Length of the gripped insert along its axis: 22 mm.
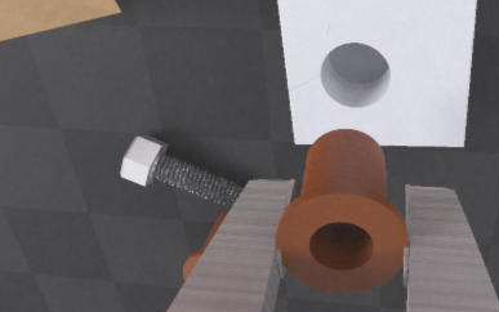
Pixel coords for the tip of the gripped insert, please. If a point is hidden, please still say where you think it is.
[345, 162]
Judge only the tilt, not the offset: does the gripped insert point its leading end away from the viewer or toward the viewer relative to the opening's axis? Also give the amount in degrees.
1 degree away
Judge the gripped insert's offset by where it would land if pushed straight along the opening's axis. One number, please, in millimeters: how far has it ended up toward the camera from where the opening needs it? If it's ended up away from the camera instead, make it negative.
-8.8 mm
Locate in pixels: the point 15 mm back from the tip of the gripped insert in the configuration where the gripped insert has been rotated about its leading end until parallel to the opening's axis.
[335, 215]
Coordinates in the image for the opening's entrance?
[355, 76]
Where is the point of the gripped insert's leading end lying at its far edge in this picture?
[339, 193]
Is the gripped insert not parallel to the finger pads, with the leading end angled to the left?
yes
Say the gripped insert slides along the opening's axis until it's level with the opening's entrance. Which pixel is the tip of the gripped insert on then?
[355, 114]
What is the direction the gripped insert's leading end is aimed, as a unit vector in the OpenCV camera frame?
[0.05, -0.52, 0.85]
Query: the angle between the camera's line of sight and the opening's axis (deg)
25
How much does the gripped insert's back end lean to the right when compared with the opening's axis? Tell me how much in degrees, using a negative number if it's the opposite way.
4
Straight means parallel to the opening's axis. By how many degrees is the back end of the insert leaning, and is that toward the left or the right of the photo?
4°, toward the right.
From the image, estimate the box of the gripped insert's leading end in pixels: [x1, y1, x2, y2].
[306, 128, 384, 193]
